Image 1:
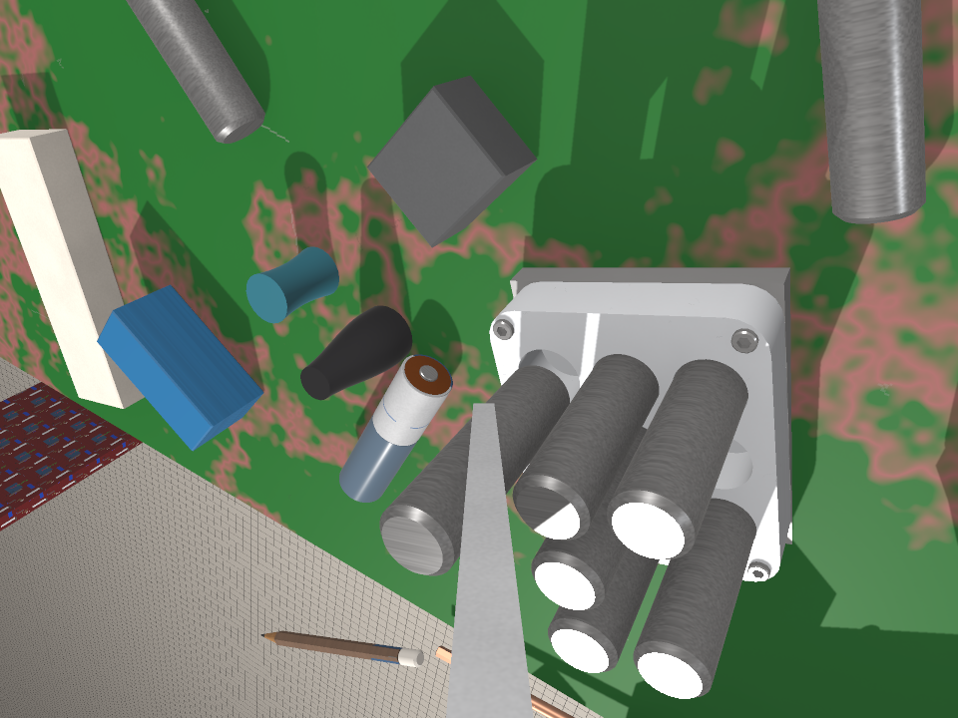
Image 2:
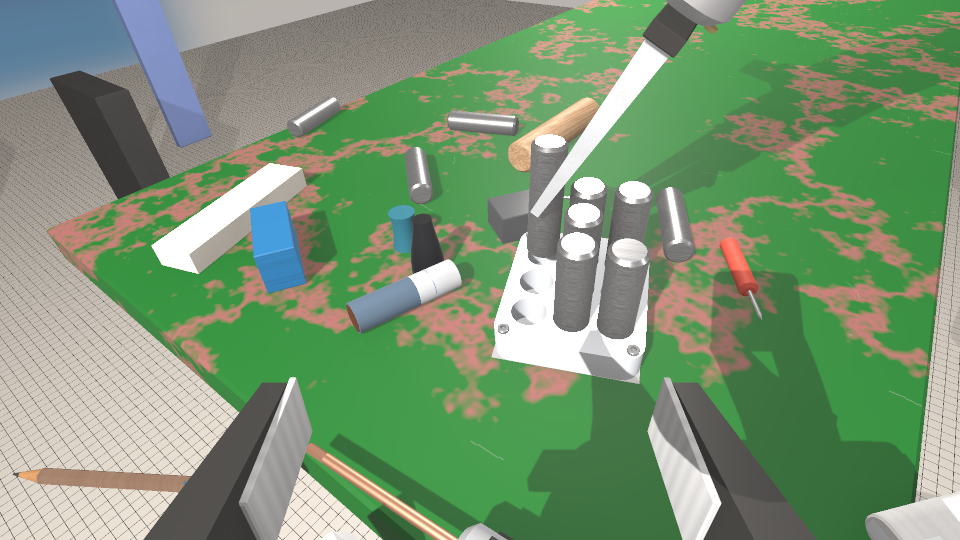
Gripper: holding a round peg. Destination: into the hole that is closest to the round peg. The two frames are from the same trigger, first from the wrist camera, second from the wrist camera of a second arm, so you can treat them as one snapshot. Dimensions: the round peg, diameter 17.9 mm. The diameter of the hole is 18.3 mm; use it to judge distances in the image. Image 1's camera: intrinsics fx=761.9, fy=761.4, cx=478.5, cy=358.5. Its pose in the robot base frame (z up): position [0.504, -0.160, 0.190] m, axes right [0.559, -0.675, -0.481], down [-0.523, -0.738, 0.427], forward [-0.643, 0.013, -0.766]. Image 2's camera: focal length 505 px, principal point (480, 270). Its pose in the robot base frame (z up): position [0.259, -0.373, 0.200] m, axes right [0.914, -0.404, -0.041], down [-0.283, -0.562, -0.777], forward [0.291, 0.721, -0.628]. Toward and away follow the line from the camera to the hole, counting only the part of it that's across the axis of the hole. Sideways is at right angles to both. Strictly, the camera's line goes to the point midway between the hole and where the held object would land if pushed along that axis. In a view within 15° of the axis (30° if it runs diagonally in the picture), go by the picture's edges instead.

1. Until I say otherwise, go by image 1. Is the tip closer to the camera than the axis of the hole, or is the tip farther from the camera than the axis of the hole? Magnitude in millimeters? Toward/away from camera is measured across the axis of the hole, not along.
farther, 1.2 mm
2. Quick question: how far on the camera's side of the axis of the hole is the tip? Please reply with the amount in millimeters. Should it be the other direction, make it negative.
-1.2
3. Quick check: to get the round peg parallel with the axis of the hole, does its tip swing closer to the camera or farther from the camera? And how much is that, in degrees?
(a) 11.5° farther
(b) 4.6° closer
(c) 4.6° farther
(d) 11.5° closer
b
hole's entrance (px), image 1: (548, 378)
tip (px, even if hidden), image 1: (541, 392)
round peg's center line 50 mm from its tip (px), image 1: (450, 500)
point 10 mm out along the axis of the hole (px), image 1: (533, 398)
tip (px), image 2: (542, 249)
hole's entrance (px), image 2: (543, 254)
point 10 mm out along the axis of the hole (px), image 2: (543, 241)
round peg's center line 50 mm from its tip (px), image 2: (548, 170)
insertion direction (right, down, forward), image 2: [0.07, 0.71, 0.70]
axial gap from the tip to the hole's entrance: 4.9 mm
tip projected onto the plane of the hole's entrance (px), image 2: (542, 256)
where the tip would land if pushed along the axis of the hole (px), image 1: (548, 382)
